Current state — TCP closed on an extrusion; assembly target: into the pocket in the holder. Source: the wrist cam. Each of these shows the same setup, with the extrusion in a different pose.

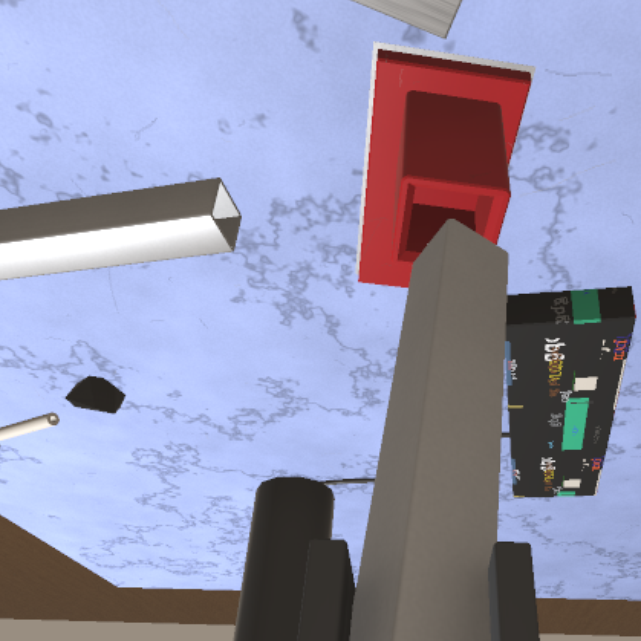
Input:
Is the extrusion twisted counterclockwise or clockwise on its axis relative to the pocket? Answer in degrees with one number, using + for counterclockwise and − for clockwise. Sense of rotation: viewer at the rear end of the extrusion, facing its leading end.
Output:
-24

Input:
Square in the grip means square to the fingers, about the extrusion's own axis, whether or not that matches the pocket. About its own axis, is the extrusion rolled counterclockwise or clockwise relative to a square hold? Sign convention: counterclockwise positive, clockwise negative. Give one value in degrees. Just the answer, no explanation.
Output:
-32

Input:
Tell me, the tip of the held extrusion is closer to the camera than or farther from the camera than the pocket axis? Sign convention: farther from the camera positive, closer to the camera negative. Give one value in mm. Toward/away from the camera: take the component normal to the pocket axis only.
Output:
-0.1

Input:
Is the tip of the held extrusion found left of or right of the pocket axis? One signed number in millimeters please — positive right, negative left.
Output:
2.3

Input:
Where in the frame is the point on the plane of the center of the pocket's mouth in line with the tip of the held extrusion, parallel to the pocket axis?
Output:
[458, 228]

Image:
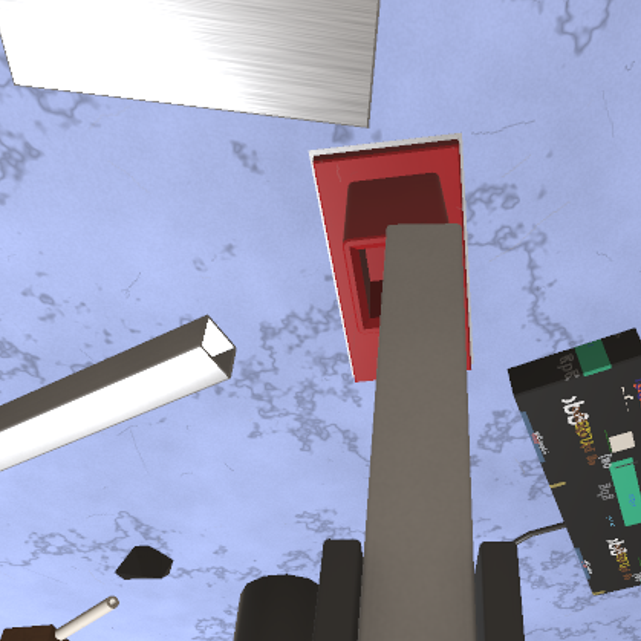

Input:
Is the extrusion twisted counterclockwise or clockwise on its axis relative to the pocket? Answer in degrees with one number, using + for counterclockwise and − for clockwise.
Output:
-3

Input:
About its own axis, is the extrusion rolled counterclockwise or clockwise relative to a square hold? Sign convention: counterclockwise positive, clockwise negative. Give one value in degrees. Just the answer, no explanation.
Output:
2

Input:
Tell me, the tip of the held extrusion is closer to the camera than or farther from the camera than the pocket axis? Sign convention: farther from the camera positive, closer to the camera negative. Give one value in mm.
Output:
-7.5

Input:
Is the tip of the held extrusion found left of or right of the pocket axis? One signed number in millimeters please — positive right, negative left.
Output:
5.4

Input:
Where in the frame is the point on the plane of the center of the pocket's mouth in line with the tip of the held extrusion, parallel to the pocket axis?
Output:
[424, 249]

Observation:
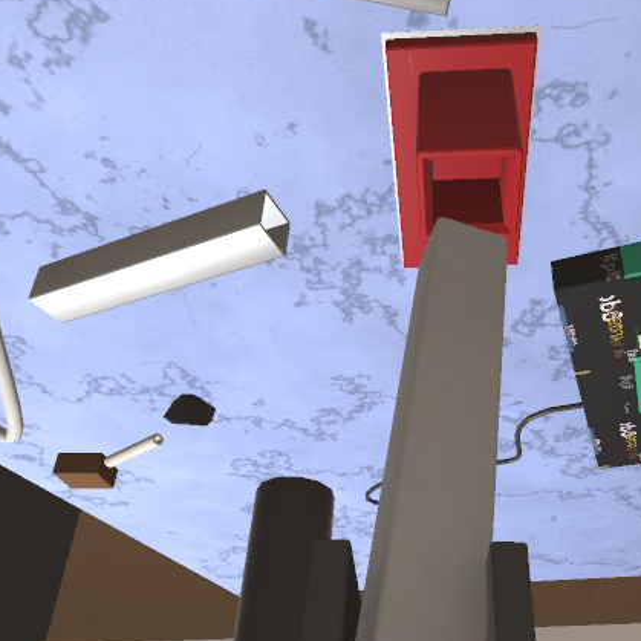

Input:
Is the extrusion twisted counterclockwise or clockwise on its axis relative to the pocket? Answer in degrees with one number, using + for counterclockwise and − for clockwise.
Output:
-19

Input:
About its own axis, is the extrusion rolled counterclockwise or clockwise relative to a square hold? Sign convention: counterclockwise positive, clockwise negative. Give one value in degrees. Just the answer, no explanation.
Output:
-16

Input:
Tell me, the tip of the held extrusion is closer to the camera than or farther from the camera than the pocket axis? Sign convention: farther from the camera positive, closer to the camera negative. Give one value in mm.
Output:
-0.5

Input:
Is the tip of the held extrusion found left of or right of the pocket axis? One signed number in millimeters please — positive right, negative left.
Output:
-2.0

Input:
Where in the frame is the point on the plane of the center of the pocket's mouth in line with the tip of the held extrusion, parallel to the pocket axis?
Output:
[459, 196]

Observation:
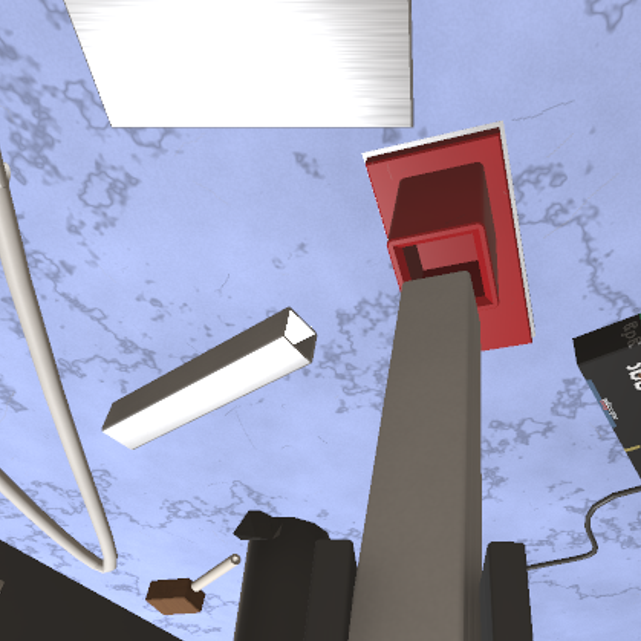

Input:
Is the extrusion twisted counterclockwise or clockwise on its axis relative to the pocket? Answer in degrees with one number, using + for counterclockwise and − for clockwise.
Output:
0

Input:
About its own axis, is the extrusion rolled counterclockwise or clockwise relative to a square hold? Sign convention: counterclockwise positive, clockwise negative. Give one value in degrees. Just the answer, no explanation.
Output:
14

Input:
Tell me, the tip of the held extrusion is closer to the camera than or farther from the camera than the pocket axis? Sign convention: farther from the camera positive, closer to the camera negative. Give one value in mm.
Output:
-0.2

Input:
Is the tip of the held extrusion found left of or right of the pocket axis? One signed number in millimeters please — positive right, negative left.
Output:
-0.1

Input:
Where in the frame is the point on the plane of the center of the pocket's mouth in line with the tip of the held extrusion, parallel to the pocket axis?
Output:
[444, 274]

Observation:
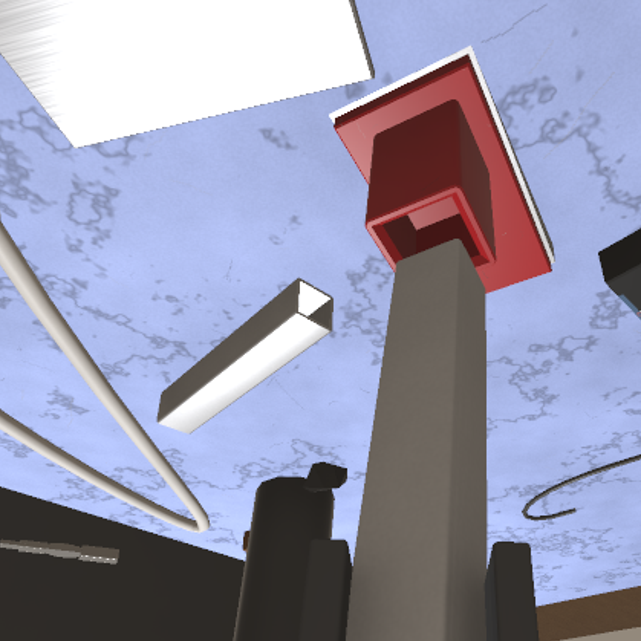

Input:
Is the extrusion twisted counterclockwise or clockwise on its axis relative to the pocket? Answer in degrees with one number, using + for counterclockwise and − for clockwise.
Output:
1

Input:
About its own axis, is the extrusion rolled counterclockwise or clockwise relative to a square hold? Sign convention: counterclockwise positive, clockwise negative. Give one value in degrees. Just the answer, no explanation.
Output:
27

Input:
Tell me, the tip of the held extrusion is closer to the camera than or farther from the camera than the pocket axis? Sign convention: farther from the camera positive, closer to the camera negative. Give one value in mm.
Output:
0.5

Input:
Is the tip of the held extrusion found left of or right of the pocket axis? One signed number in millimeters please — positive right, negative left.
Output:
2.0

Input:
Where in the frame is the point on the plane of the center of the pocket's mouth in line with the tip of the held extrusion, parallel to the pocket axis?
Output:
[441, 246]

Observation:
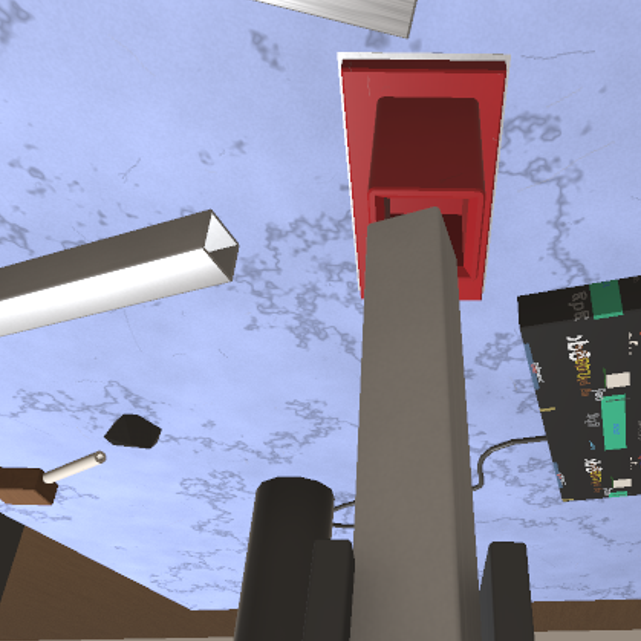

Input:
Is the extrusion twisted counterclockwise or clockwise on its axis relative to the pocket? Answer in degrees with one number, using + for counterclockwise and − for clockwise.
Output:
17

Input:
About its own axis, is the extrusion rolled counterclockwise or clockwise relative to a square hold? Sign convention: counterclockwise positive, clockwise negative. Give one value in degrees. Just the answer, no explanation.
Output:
17

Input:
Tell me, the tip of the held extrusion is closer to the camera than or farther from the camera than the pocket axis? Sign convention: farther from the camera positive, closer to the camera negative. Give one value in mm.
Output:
0.1

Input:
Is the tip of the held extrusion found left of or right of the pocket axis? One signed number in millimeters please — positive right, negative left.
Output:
-2.6

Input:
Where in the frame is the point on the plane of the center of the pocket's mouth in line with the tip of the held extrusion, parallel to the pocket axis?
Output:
[413, 238]

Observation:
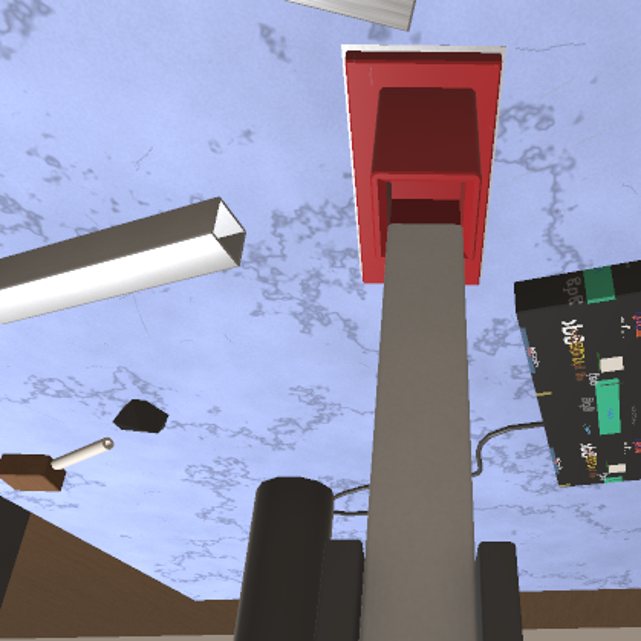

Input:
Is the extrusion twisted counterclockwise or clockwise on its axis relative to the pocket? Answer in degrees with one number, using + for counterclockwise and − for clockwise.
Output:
0

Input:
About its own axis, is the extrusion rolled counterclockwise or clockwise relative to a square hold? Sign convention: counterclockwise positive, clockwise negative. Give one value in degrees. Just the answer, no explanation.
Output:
0

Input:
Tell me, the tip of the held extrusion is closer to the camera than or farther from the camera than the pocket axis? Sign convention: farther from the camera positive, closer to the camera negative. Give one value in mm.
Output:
0.0

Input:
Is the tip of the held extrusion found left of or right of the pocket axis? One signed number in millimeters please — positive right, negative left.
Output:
0.0

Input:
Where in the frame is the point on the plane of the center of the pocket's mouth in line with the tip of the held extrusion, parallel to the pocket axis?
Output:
[425, 220]
